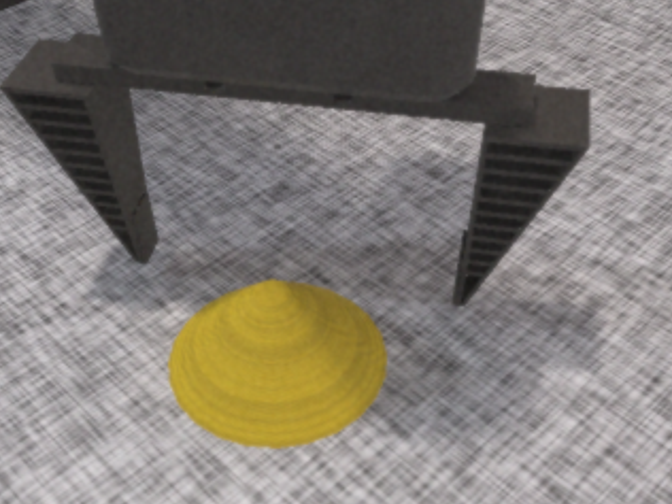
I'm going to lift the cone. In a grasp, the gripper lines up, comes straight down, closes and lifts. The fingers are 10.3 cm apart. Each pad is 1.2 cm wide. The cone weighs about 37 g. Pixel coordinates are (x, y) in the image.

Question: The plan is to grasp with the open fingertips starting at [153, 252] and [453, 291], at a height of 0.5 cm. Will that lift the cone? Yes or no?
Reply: No
